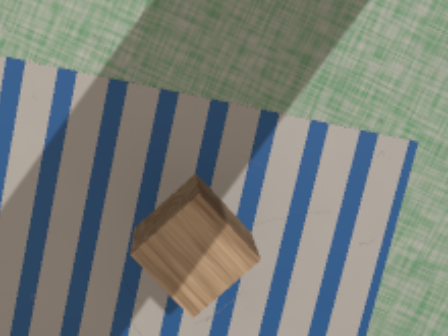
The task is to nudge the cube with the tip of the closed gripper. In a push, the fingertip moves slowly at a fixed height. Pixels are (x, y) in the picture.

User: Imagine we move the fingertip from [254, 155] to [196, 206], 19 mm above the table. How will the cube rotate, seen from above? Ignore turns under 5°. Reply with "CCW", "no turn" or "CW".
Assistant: CCW
